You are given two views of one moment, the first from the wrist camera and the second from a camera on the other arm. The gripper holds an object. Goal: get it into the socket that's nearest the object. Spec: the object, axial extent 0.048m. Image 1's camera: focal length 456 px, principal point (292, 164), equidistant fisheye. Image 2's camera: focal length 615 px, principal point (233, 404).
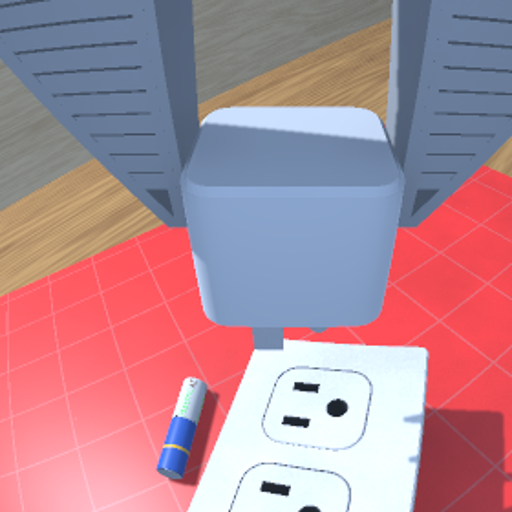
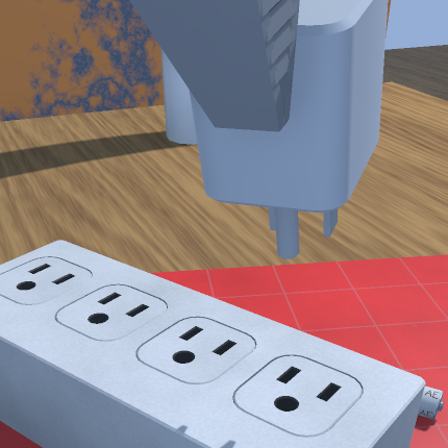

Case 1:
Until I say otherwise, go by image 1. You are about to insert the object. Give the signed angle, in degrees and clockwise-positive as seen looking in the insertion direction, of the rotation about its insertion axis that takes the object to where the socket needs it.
+14.6°
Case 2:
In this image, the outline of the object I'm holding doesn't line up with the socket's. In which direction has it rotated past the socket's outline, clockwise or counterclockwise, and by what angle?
Counterclockwise, 14.6°.
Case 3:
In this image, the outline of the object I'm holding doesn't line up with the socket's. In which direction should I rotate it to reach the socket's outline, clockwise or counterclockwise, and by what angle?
Clockwise, 14.6°.
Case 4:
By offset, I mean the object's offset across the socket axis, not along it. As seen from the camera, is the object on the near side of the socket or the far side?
near
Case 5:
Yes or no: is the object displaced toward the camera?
Yes
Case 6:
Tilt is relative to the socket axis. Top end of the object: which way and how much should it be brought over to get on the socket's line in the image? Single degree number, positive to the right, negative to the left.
-9.6°
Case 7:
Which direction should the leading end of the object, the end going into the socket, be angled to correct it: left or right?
right
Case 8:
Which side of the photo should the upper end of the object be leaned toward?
The left.
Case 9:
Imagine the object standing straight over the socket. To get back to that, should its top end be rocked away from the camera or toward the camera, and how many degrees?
Away from the camera, 4.9 degrees.
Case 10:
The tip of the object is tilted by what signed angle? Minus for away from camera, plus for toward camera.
-4.9°
